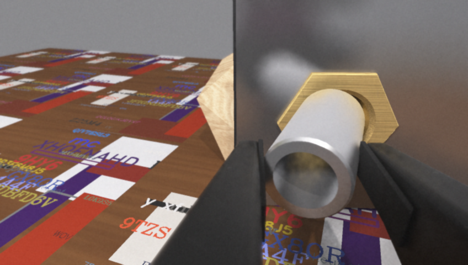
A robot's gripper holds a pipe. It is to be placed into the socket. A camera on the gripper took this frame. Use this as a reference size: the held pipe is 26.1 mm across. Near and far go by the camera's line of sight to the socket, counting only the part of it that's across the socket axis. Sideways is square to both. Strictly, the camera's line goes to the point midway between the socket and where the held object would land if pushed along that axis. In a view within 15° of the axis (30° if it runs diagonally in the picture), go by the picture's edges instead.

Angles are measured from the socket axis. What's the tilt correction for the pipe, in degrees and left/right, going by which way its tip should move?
17° left
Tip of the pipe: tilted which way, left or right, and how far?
17° to the right
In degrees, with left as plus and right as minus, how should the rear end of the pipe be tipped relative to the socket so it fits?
-17°
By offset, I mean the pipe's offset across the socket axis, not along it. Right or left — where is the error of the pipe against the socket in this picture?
Left
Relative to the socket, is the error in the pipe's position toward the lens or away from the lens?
Toward the lens
